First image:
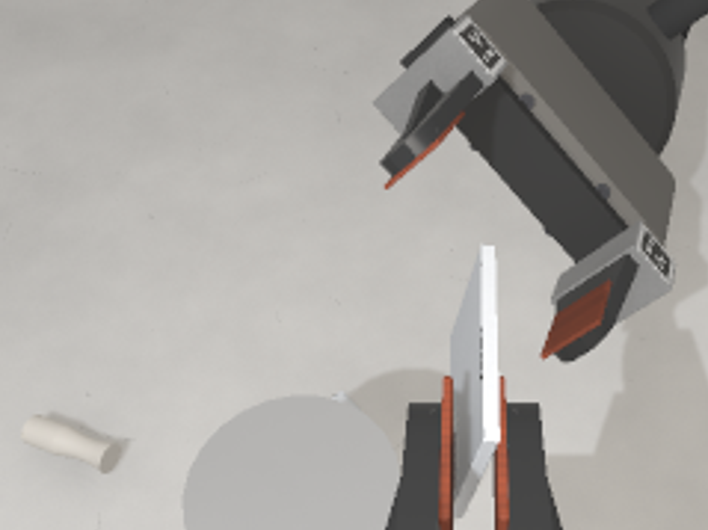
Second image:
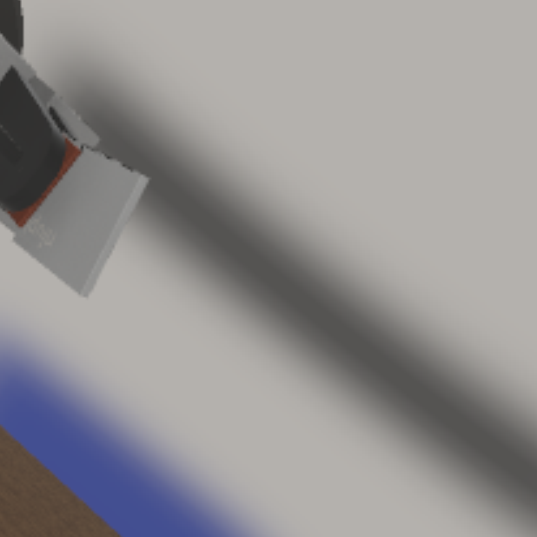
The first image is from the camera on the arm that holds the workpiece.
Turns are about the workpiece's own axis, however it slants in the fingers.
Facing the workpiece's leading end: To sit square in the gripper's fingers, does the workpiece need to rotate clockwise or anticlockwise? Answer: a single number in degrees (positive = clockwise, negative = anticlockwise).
12
